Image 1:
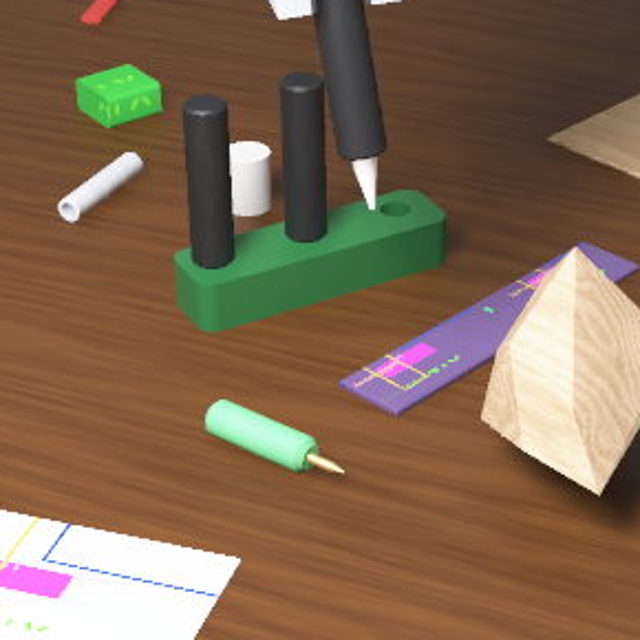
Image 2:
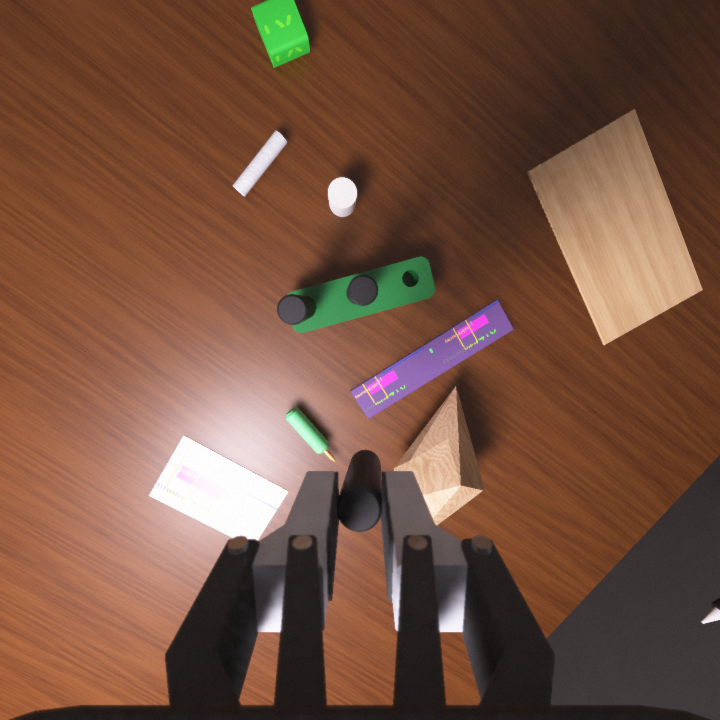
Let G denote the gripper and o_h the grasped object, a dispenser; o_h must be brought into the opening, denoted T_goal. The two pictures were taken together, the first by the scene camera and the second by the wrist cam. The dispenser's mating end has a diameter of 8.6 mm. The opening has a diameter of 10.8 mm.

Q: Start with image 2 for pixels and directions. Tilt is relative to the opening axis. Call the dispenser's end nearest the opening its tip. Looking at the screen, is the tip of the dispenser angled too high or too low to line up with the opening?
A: Too low
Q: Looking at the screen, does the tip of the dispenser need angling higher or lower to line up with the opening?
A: Higher
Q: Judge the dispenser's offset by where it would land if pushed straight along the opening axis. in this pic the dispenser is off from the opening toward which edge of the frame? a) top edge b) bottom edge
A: b
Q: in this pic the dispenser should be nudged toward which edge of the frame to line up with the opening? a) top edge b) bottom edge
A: a
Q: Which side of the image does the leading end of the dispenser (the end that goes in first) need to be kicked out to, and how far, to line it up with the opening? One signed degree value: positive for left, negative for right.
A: 6°
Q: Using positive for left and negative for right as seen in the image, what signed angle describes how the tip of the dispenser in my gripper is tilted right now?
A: -6°
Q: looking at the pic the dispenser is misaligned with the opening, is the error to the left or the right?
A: to the left
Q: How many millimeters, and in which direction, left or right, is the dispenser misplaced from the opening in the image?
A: 32 mm, left
